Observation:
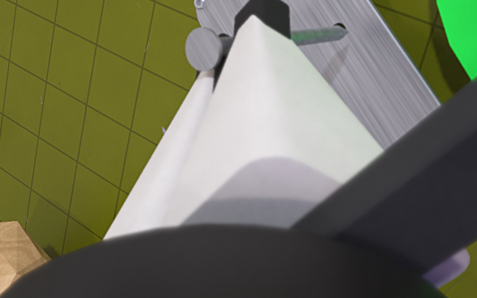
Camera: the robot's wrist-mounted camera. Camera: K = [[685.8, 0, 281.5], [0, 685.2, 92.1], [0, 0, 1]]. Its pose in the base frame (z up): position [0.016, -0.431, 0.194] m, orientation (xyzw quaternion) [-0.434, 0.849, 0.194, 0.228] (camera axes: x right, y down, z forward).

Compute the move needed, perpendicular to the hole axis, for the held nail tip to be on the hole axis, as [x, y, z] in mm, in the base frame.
[3.4, 4.8, 0.0]
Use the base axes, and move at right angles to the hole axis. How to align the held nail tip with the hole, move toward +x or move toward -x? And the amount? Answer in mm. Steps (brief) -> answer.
Move toward the bottom of the picture ≈ -0.5 mm, along [-0.86, 0.51, 0.00]
Move away from the viewer ≈ 5.8 mm, along [0.51, 0.86, 0.00]
x: -0.5 × -0.86 + 5.8 × 0.51 = 3.4 mm
So: +x, 3.4 mm
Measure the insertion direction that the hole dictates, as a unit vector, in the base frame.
[0.00, 0.00, -1.00]
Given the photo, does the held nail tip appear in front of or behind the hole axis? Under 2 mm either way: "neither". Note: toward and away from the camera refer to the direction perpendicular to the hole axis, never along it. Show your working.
Tip at [347, 31], hole at [339, 30]
Gap along the axis ≈ 5.6 mm
Pushed straight in, it lands at [357, 30]
Its miss has a component of 18.2 px toward the viewer
Scale that way ≈ 3.11 px/mm
Offset = 18.2 / 3.11 = 5.9 mm
So: in front
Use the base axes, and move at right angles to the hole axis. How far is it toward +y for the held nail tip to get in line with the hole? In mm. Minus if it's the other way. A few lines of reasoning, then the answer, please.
Move toward the bottom of the picture ≈ -0.5 mm, along [-0.86, 0.51, 0.00]
Move away from the viewer ≈ 5.8 mm, along [0.51, 0.86, 0.00]
y: -0.5 × 0.51 + 5.8 × 0.86 = 4.7 mm
So: 4.7
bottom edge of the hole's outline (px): [339, 39]
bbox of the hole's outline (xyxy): [331, 22, 346, 39]
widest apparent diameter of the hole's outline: 16 px
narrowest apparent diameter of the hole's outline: 14 px
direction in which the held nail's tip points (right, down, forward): [0.56, -0.13, 0.82]
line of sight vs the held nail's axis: 29 degrees
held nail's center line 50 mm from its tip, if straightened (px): [236, 45]
